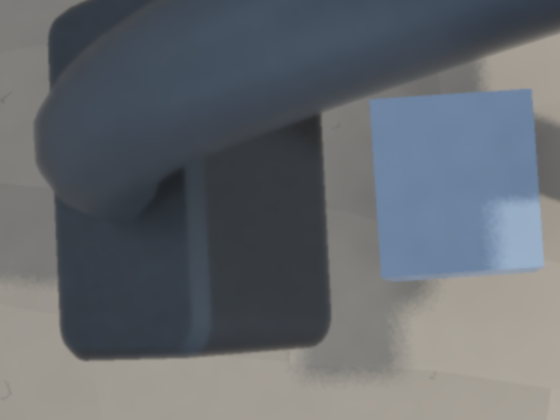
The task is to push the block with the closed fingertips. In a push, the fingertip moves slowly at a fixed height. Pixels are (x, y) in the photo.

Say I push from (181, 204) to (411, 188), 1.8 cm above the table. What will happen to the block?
It slides along with almost no turn.
